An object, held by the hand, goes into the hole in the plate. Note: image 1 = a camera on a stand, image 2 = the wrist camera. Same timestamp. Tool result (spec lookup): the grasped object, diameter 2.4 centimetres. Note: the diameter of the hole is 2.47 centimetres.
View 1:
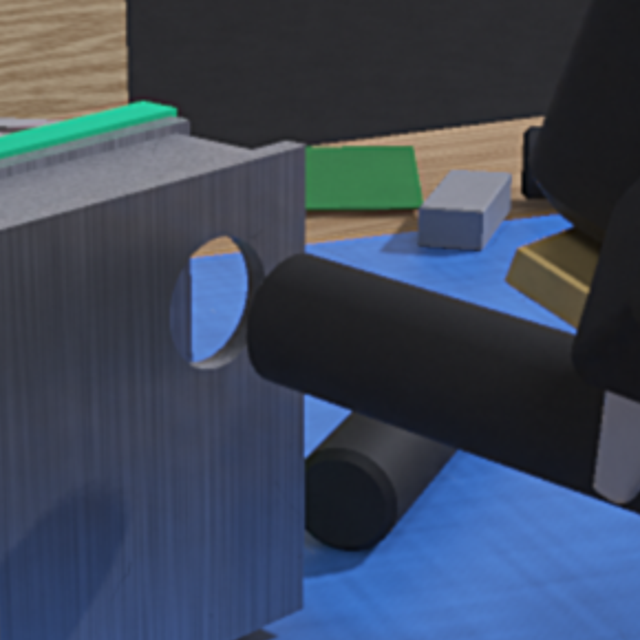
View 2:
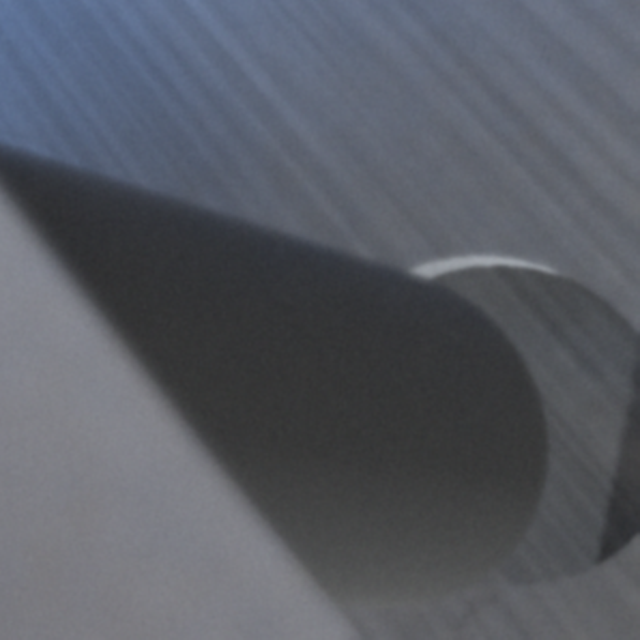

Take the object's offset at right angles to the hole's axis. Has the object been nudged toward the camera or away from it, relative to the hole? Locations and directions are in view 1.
Away from it
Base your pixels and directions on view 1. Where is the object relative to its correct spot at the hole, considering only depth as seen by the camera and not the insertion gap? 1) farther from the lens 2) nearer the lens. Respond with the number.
1
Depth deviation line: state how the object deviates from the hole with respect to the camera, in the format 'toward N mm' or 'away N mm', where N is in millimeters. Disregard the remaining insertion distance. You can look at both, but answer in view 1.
away 4.4 mm
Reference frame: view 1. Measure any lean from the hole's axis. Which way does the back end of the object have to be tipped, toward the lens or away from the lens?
Toward the lens
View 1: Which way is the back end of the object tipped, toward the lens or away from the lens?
Away from the lens
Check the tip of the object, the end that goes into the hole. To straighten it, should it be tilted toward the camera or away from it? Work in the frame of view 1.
Away from it
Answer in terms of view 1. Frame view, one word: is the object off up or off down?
up
